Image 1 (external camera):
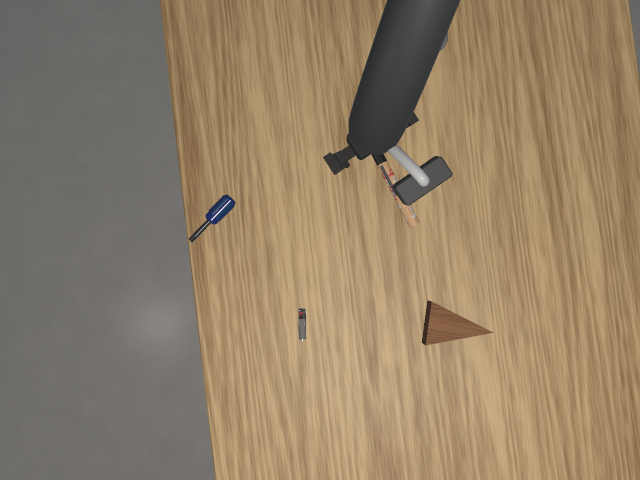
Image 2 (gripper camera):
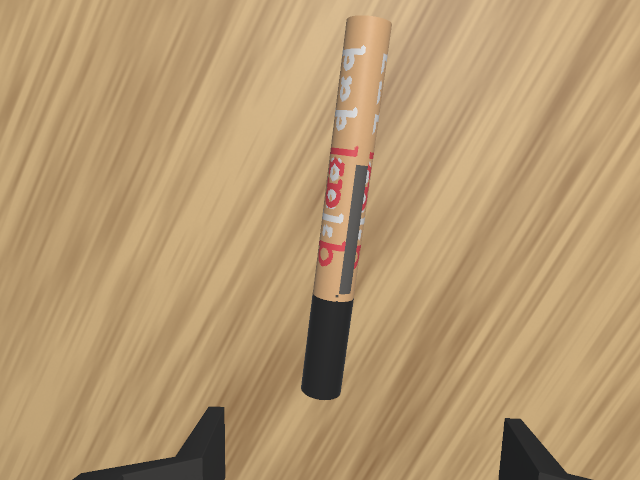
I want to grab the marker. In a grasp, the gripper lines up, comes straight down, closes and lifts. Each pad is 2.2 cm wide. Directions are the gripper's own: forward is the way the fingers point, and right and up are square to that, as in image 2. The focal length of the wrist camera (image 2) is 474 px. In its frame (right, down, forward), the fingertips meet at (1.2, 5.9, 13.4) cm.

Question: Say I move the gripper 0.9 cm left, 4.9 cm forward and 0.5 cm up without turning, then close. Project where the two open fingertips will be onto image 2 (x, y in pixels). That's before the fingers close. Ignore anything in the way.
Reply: (230, 353) and (433, 360)

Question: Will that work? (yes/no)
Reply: no

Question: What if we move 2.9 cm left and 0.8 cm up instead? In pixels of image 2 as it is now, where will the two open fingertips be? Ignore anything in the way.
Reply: (122, 412) and (398, 423)

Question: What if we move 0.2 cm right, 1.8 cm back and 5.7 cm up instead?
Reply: (212, 264) and (561, 275)
